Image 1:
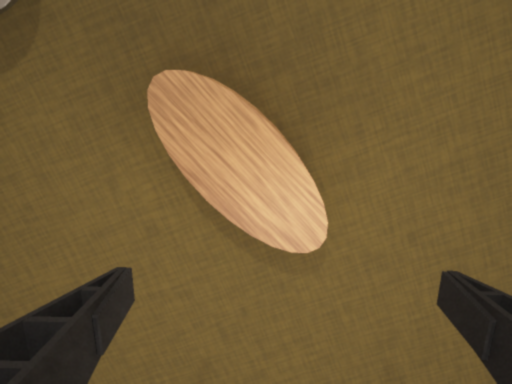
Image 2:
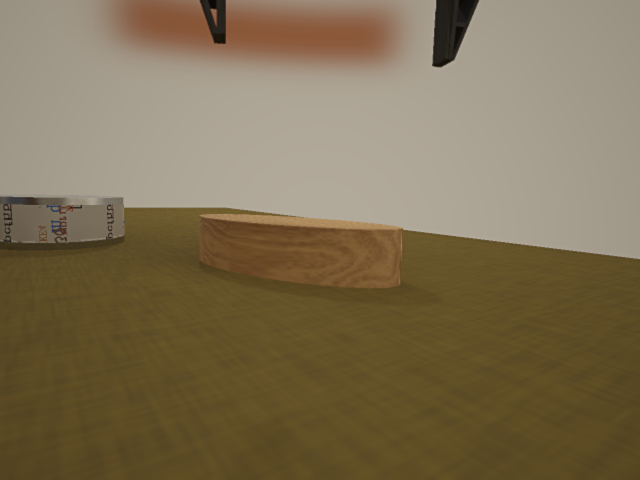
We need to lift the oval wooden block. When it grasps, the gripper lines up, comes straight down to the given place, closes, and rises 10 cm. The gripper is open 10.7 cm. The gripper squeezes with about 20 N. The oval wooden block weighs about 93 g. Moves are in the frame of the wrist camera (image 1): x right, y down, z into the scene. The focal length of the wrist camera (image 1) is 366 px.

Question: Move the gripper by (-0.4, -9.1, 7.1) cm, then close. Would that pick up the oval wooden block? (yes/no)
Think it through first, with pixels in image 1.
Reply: Open fingertips: (169, 84) and (365, 85)
Their height above the table: 1.7 cm
Way in: a finger hits the oval wooden block at (163, 96).
Answer: no
